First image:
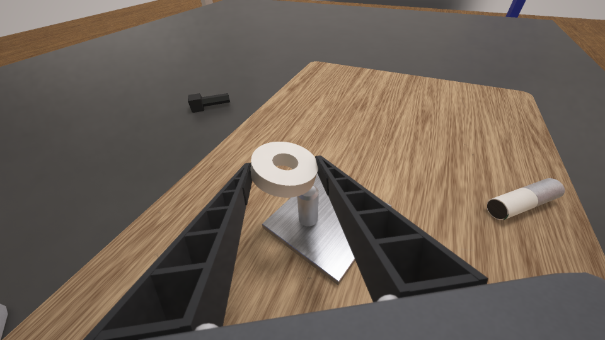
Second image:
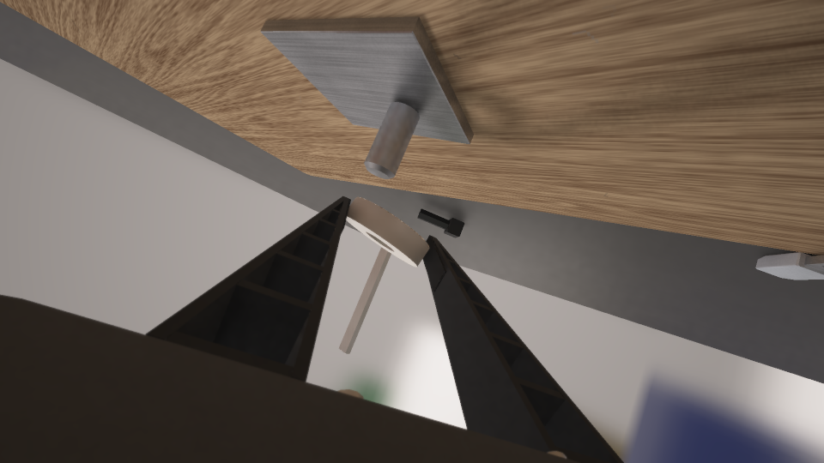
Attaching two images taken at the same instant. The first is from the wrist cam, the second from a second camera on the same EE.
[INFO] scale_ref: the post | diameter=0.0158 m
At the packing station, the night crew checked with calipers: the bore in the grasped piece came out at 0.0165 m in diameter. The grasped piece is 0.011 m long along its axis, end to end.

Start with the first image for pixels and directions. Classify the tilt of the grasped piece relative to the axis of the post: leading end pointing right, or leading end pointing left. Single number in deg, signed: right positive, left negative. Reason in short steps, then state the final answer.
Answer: Leading end at [283, 173]
10 mm back along its center line: [285, 162]
If it were straight, that would be at [282, 162]
The difference has a component of 3.3 px right
At about 1.58 px/mm, that's 3.3 / 1.58 = 2.1 mm
Its back end leans asin(2.1 / 10) = 12° that way, so its leading end points left
Final answer: -12

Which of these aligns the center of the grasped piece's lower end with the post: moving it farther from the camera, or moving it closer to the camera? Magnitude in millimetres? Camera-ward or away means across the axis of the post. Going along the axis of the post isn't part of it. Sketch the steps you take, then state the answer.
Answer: The first image: leading end at [283, 173], post at [307, 190]
The second image: leading end at [392, 223], post at [377, 173]
Let g be the gap along the axis, d the offset away from the first image's camera, and s the offset to the right in the first image
s ≈ -16.0 mm
In the first image it looks 11.1 mm out along the axis: 0.67 g + 0.75 d + 0.05 s = 11.1
In the second image it looks 18.8 mm out along the axis: 0.97 g + 0.24 d - 0.04 s = 18.8
Solving: g = 19.0 mm, d = -1.1 mm
Final answer: 1.1 mm farther

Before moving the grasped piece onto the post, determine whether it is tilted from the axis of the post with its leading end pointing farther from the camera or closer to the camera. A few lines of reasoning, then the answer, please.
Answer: If it were straight, the grasped piece would be seen about 46° from end-on
It's seen about 48° from end-on
Its back end leans 48 - 46 = 2° farther from the camera, so its leading end points closer to the camera
Final answer: closer
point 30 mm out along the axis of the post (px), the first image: [307, 158]
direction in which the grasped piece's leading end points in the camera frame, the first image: [-0.19, 0.75, 0.64]
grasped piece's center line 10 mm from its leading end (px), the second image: [380, 240]
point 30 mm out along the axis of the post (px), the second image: [352, 231]
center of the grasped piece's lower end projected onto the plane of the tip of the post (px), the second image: [407, 188]
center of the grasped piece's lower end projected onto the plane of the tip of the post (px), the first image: [285, 192]

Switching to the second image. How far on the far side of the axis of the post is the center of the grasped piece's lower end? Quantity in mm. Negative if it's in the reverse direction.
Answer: 2.2

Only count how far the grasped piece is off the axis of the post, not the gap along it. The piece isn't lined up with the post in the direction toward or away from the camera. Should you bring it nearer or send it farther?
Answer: Nearer
